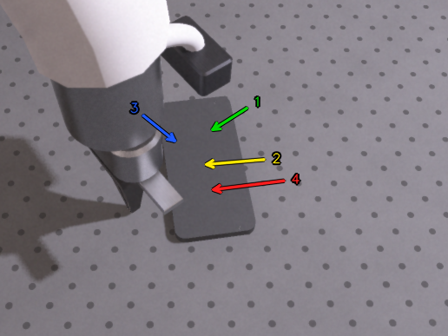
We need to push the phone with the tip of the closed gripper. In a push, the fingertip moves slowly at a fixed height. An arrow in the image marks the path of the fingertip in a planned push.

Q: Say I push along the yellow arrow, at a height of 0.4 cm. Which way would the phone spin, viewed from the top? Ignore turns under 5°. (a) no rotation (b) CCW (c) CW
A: a
